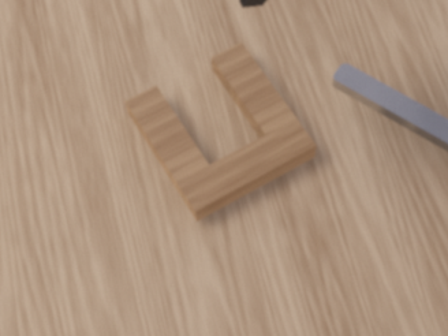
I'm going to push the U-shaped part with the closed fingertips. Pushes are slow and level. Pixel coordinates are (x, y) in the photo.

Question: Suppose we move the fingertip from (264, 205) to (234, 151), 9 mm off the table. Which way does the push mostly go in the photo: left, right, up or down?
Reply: up

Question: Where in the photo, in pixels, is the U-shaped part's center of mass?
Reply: (224, 136)

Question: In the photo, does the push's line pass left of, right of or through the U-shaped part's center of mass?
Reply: Through it

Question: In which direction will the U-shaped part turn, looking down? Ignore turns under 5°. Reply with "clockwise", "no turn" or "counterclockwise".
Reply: no turn
